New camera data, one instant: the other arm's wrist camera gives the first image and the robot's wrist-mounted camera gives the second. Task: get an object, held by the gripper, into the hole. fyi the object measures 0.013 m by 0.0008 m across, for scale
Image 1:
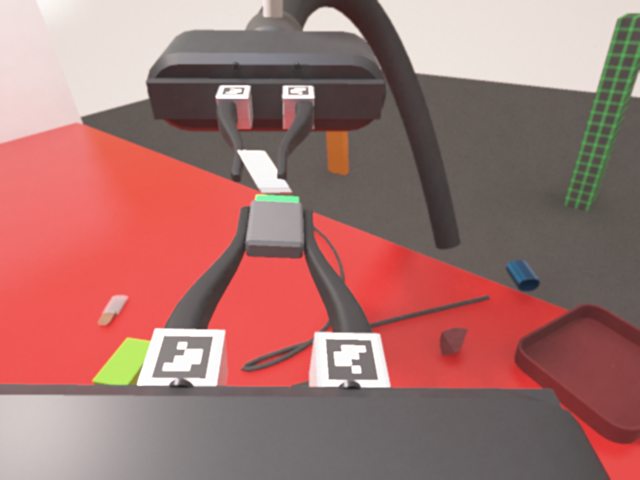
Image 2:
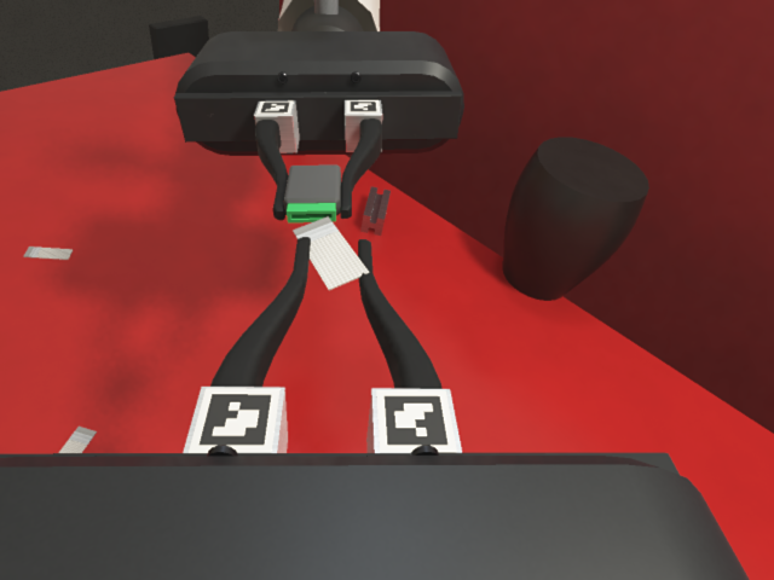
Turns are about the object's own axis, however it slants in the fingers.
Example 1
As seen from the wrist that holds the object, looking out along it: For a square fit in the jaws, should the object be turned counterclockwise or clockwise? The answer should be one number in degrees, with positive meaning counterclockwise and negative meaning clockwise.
-15
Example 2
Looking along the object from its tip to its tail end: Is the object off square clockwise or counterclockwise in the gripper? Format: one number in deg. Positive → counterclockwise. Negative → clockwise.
-15
